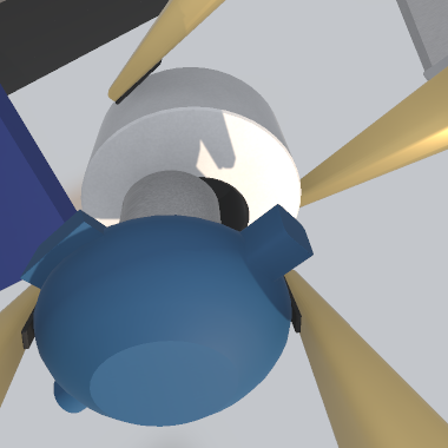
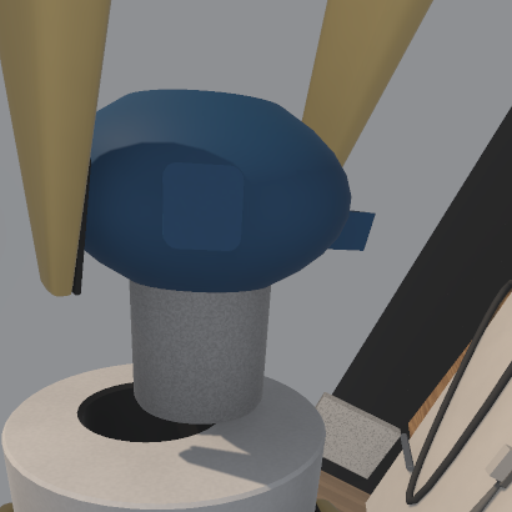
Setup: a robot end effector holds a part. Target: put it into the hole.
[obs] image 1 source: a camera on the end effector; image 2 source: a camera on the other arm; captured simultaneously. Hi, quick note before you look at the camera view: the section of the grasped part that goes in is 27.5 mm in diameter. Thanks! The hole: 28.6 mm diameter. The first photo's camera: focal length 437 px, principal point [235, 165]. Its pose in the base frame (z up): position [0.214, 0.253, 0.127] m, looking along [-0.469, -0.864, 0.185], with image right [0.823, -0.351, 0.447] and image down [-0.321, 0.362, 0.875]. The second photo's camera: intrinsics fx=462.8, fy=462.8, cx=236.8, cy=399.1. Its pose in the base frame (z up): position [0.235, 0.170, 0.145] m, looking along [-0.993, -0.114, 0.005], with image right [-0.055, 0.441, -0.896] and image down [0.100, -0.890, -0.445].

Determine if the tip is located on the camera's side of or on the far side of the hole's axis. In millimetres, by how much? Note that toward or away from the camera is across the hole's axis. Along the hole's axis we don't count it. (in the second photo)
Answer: 1.2 mm to the far side

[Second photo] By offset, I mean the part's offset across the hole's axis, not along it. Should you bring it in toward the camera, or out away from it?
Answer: In toward the camera

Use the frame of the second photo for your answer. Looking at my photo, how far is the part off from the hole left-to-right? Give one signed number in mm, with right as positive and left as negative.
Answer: +10.0 mm

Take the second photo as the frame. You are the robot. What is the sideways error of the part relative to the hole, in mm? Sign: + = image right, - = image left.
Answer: +10.0 mm
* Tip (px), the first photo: [171, 208]
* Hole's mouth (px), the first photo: [199, 218]
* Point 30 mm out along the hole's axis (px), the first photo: [203, 296]
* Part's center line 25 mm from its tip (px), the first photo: [169, 271]
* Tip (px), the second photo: [198, 396]
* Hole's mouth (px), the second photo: [152, 407]
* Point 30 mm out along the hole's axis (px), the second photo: [148, 262]
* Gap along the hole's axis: 1.9 mm
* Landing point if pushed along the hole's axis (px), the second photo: [198, 404]
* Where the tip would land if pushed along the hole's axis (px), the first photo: [171, 204]

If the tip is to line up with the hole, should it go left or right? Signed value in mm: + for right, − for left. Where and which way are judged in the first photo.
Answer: 8.2

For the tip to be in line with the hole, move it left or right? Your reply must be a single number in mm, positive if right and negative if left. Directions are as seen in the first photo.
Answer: 8.2
